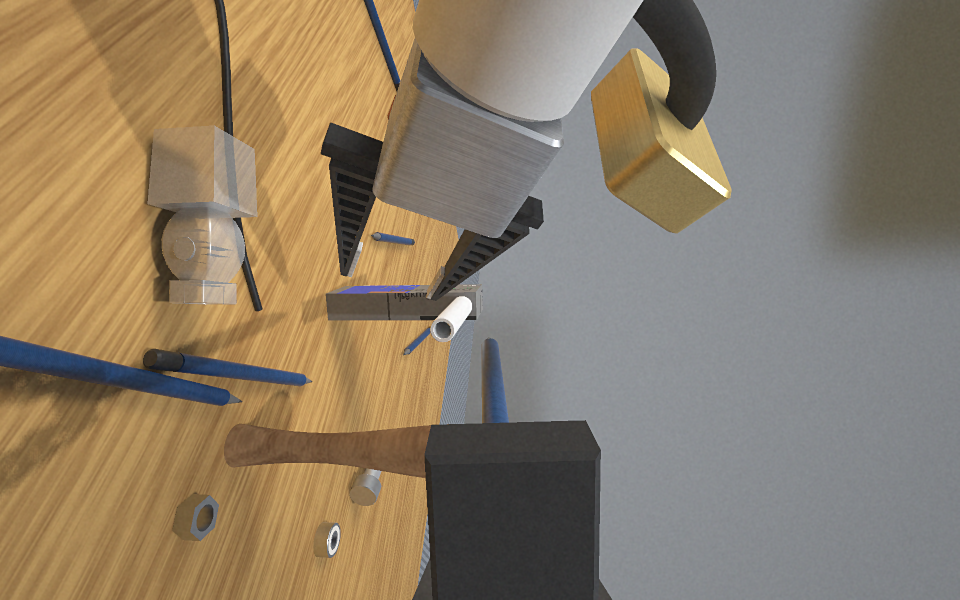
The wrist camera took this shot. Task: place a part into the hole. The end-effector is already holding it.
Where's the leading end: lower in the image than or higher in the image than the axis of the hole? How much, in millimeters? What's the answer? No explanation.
Higher, 3.7 mm
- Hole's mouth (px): (442, 330)
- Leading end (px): (489, 337)
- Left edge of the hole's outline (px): (433, 329)
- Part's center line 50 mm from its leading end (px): (491, 370)
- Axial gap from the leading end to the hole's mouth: 26.9 mm
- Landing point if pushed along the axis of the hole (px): (494, 325)
